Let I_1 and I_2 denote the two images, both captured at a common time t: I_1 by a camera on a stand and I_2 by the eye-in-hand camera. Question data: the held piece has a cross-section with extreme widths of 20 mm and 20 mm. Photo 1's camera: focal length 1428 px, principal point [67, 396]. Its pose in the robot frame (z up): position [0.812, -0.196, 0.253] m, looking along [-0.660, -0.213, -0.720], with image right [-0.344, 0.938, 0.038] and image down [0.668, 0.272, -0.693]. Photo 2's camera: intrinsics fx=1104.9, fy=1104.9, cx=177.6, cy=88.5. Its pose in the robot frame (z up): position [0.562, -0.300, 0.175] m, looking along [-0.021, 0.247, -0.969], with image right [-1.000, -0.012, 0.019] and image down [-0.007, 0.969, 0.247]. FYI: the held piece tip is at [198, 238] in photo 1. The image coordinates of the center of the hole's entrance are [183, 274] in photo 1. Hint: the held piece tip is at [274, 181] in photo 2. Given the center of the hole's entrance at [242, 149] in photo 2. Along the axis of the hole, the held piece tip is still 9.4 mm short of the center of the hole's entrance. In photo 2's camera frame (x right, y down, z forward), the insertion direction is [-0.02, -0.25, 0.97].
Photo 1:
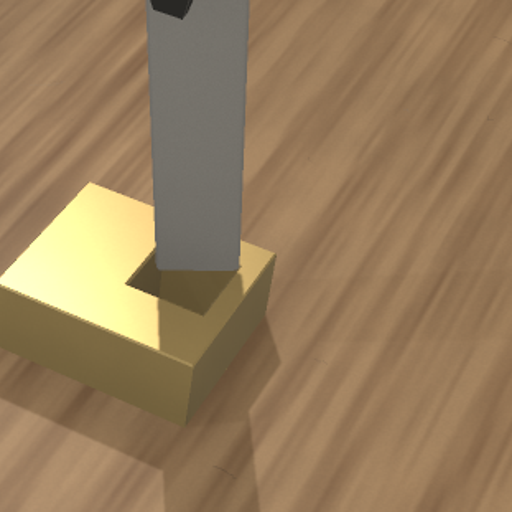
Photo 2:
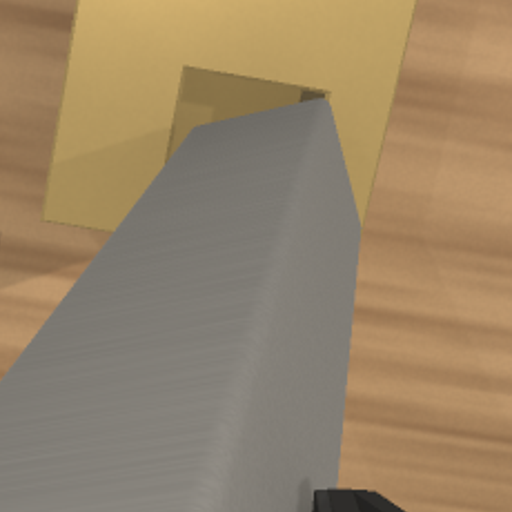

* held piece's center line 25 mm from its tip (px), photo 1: [198, 167]
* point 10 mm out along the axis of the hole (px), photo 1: [187, 243]
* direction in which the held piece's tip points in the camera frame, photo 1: [0.08, 0.55, 0.83]
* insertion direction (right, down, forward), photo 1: [-0.04, 0.69, 0.72]
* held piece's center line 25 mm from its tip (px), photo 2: [252, 241]
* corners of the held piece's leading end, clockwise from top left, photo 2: [187, 128], [328, 96], [363, 235], [224, 262]
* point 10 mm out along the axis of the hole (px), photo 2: [248, 171]
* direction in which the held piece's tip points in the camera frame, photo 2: [0.19, -0.20, 0.96]
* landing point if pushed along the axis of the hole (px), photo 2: [268, 160]
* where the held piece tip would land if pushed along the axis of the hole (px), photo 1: [194, 267]

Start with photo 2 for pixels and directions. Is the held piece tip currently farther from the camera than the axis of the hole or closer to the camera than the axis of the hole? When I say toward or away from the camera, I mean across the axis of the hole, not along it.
farther

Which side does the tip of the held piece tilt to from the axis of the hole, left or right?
right

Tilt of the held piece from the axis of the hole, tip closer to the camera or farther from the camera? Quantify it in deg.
6 deg farther

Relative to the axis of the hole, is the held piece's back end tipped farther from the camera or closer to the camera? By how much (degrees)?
6 deg closer

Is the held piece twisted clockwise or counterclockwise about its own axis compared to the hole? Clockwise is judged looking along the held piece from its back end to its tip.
counterclockwise

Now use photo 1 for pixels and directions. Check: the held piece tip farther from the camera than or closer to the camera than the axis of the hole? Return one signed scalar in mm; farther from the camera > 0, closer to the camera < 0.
3.3

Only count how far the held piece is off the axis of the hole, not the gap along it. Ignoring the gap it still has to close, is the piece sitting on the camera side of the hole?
No
